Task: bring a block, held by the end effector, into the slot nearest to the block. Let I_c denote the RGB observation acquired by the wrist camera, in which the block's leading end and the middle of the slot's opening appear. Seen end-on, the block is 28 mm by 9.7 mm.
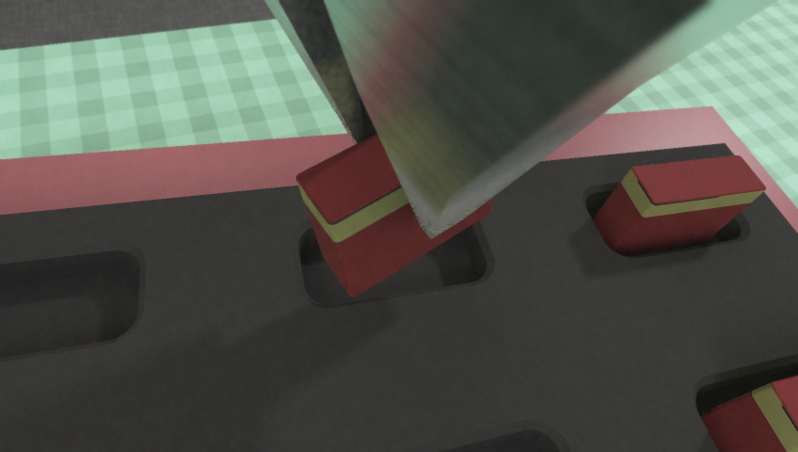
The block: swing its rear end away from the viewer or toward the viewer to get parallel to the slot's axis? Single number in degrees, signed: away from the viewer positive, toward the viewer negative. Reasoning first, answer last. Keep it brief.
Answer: Bottom at (409, 233)
10 mm back along its center line: (406, 196)
If it were straight, that would be at (418, 196)
The difference has a component of 2.1 px toward the viewer
At about 5.15 px/mm, that's 2.1 / 5.15 = 0.4 mm
Its rear end leans asin(0.4 / 10) = 2° that way, so its bottom points away from the viewer
Final answer: 2
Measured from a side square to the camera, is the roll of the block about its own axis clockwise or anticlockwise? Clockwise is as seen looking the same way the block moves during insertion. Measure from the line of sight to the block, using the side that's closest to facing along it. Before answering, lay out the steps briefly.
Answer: Across its bottom, its midline runs from (336, 277) to (475, 194)
Square to the camera, that would run from (325, 240) to (493, 227)
So it's rolled about 31° anticlockwise
Final answer: Anticlockwise
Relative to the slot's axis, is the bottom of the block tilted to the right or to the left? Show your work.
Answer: Bottom at (409, 233)
10 mm back along its center line: (406, 196)
If it were straight, that would be at (418, 196)
The difference has a component of 12.3 px to the left
At about 6.66 px/mm, that's 12.3 / 6.66 = 1.8 mm
Its rear end leans asin(1.8 / 10) = 10° that way, so its bottom points to the right
Final answer: Right
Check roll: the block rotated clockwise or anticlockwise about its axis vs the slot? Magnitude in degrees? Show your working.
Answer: Across its bottom, its midline runs from (336, 277) to (475, 194)
Matched to the slot, that would run from (326, 253) to (489, 214)
So it's rolled about 20° anticlockwise
Final answer: 20 degrees anticlockwise
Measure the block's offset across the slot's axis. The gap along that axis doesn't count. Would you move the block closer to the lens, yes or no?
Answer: No
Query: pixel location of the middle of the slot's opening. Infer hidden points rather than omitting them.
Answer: (395, 250)
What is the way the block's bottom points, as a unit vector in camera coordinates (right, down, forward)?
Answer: [0.05, 0.58, 0.81]
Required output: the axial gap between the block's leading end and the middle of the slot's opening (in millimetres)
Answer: 12.4
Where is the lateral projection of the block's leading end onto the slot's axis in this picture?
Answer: (404, 211)
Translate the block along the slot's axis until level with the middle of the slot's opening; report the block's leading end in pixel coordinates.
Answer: (399, 270)
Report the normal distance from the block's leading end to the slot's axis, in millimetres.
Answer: 4.5
